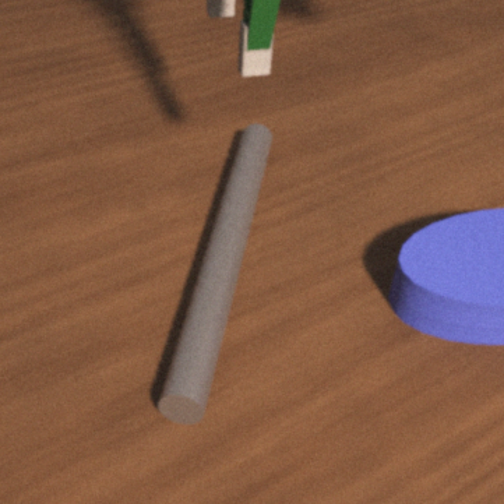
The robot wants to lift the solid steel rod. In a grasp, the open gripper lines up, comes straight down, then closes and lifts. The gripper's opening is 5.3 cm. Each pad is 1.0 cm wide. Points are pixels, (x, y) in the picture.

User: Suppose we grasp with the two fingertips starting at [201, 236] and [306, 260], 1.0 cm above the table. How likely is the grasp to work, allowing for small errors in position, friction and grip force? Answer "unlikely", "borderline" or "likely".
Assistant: borderline
